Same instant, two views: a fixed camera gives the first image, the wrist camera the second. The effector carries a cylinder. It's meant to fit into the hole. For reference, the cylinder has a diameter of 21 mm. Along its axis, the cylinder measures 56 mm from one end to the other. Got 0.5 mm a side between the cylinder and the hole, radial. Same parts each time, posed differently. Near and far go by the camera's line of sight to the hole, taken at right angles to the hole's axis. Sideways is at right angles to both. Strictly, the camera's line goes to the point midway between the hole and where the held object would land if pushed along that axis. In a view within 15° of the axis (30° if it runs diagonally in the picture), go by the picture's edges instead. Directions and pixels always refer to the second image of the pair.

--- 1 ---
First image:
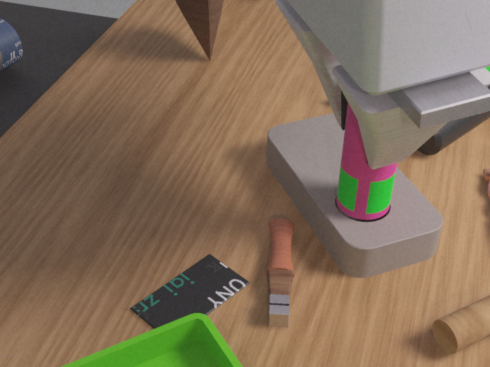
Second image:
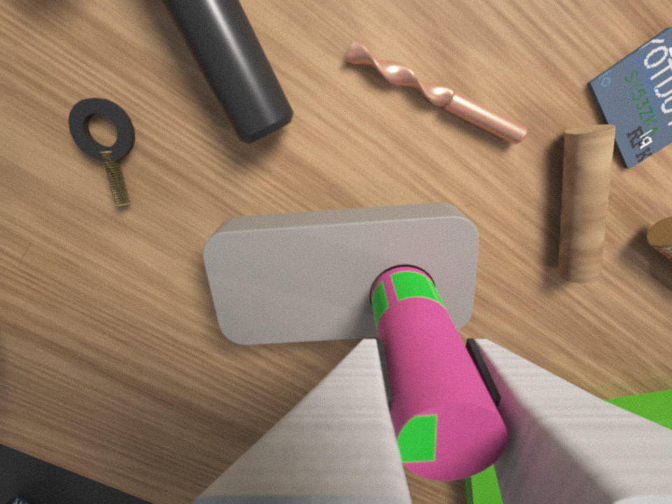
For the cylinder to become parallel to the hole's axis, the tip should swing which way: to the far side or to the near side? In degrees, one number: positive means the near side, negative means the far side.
0
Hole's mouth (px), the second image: (402, 294)
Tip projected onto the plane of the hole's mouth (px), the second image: (402, 294)

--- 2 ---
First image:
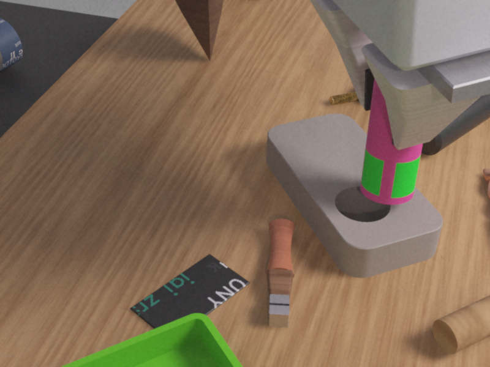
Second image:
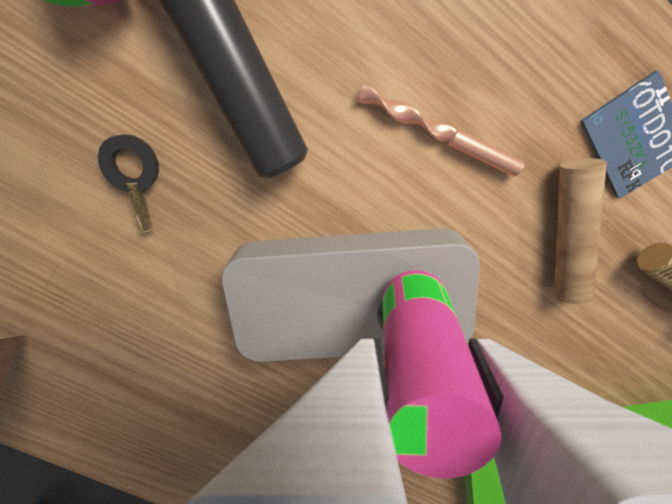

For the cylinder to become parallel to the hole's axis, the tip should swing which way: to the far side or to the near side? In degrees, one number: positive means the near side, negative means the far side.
5
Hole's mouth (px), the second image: (408, 315)
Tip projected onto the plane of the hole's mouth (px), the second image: (411, 291)

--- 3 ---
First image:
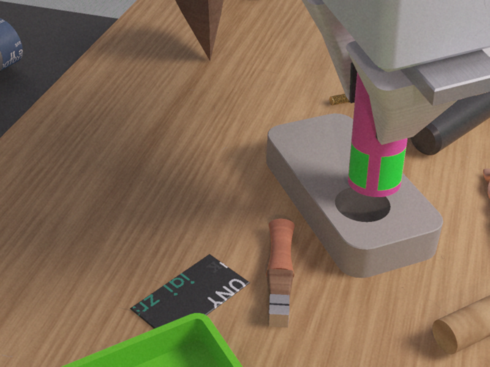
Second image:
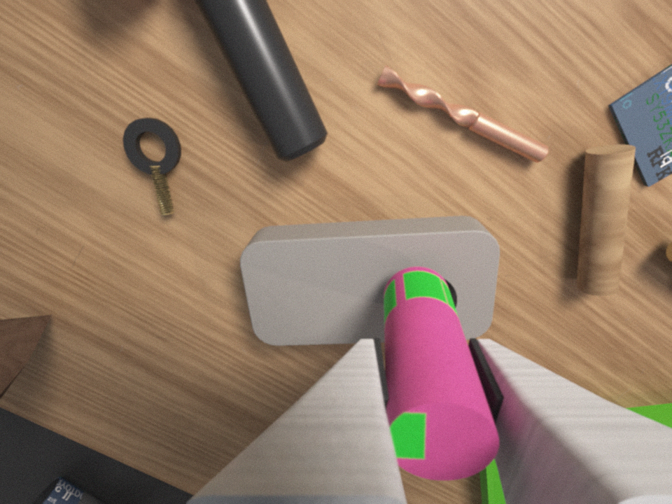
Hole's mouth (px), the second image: (425, 302)
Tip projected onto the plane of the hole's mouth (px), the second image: (413, 285)

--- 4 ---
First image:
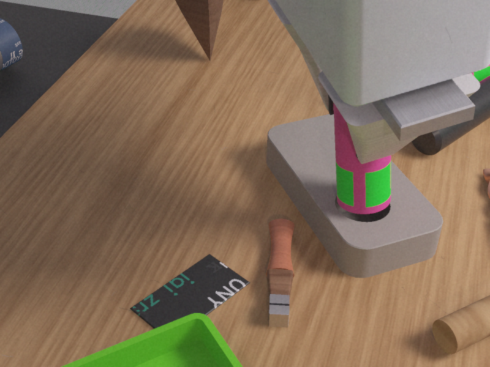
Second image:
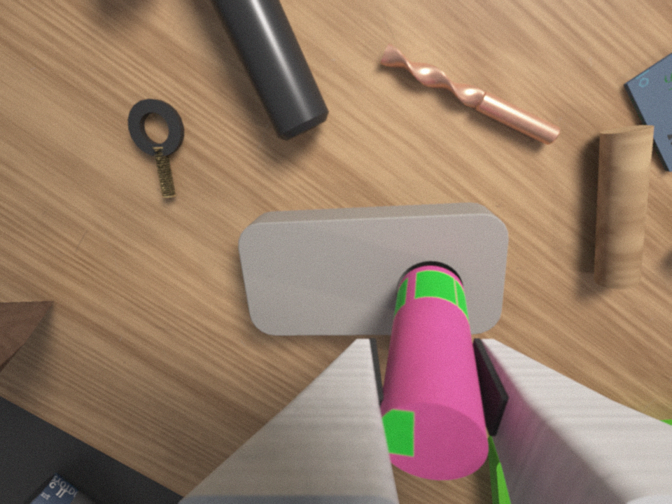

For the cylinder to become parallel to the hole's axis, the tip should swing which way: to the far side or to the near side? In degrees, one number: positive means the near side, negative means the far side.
-2
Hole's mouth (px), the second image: (429, 291)
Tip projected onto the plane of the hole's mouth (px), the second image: (429, 291)
